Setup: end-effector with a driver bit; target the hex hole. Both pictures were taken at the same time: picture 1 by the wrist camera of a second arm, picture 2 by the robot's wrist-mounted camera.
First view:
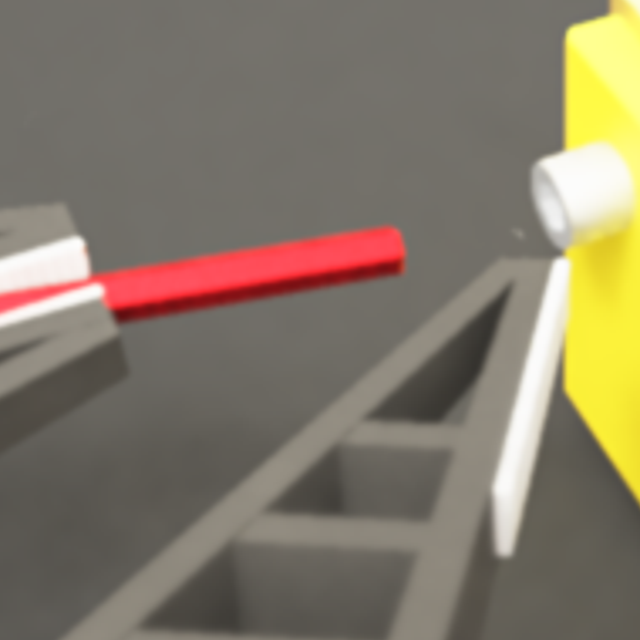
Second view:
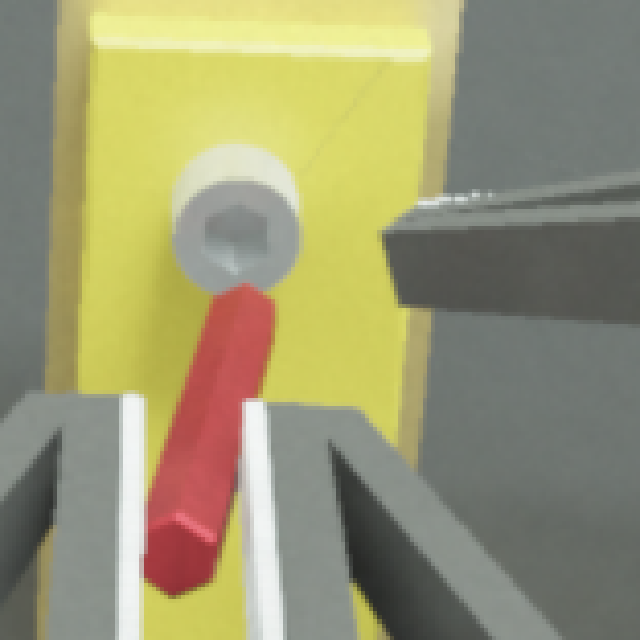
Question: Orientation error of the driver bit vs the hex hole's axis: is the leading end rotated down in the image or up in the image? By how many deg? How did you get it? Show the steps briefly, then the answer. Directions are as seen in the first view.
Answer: Leading end at [398, 250]
20 mm back along its center line: [132, 295]
If it were straight, that would be at [143, 335]
The difference has a component of 41.7 px up in the image
At about 13.64 px/mm, that's 41.7 / 13.64 = 3.1 mm
Its rear end leans asin(3.1 / 20) = 9° that way, so its leading end points down in the image
Final answer: down, 9°
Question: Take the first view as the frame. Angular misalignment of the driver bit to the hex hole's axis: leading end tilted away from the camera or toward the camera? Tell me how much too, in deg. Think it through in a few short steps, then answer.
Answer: If it were straight, the driver bit would be seen about 76° from end-on
It's seen about 78° from end-on
Its rear end leans 78 - 76 = 2° away from the camera, so its leading end points toward the camera
Final answer: toward, 2°
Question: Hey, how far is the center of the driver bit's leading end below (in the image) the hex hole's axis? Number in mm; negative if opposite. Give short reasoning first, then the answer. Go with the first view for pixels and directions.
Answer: Leading end at [398, 250], hex hole at [551, 206]
Gap along the axis ≈ 13.3 mm
Pushed straight in, it lands at [551, 198]
Its miss has a component of 7.2 px up in the image
Scale that way ≈ 12.28 px/mm
Offset = 7.2 / 12.28 = 0.6 mm
Final answer: -0.6
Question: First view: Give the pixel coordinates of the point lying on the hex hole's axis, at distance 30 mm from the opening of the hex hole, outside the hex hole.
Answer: [189, 328]
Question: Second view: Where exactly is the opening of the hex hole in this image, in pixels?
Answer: [237, 238]
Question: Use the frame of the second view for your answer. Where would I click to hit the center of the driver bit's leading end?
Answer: [244, 316]
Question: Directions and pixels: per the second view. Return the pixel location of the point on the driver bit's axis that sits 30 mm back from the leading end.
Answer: [183, 526]
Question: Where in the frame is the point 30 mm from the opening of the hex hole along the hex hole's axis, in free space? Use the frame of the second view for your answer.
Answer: [256, 470]
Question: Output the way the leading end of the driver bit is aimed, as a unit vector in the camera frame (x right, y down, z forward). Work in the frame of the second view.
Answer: [0.18, -0.28, 0.94]
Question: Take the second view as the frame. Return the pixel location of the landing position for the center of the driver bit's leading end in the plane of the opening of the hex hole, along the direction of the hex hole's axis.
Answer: [237, 225]
